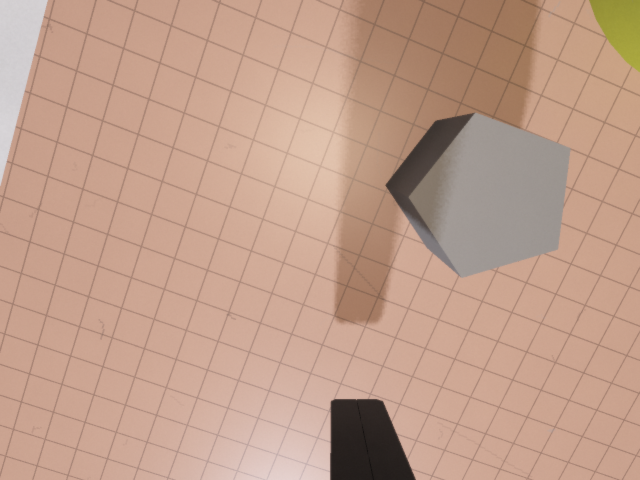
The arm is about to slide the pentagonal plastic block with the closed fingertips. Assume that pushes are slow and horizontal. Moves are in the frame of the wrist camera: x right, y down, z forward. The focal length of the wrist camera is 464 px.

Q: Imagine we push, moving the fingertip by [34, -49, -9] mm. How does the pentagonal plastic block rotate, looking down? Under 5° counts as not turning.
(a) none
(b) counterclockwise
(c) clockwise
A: b

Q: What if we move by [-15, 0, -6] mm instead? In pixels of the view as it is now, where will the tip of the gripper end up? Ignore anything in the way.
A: [300, 414]

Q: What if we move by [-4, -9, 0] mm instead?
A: [340, 373]
